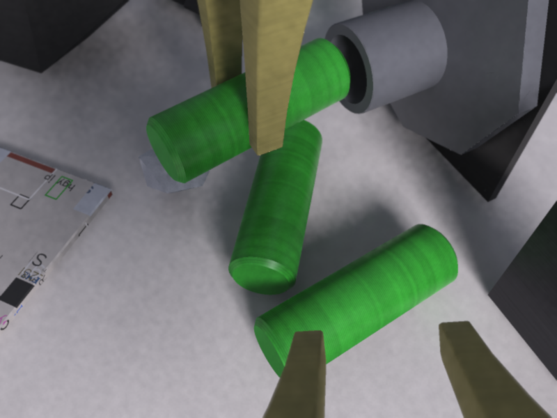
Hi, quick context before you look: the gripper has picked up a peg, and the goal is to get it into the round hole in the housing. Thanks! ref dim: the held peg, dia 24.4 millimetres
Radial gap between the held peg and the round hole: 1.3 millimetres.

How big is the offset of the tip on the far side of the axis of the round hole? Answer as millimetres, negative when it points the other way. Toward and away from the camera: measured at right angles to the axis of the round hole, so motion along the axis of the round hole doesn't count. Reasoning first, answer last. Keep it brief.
Tip at (332, 67), round hole at (346, 70)
Gap along the axis ≈ 6.6 mm
Pushed straight in, it lands at (347, 62)
Its miss has a component of 2.7 px closer to the camera
Scale that way ≈ 1.31 px/mm
Offset = 2.7 / 1.31 = 2.1 mm
=> -2.1
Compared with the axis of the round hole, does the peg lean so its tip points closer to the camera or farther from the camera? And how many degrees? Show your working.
Tip at (332, 67)
50 mm back along its center line: (219, 124)
If it were straight, that would be at (210, 109)
The difference has a component of 2.4 px closer to the camera
At about 0.72 px/mm, that's 2.4 / 0.72 = 3.3 mm
Its back end leans asin(3.3 / 50) = 4° that way, so its tip points farther from the camera
=> 4 degrees farther
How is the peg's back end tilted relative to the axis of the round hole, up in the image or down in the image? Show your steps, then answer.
Tip at (332, 67)
50 mm back along its center line: (219, 124)
If it were straight, that would be at (210, 109)
The difference has a component of 16.9 px down in the image
At about 2.94 px/mm, that's 16.9 / 2.94 = 5.7 mm
Its back end leans asin(5.7 / 50) = 7° that way, so its tip points up in the image
=> Down
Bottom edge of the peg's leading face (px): (342, 92)
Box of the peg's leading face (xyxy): [315, 41, 350, 93]
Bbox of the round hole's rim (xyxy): [328, 34, 366, 103]
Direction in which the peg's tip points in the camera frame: [0.81, -0.48, 0.33]
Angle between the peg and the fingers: 93 degrees
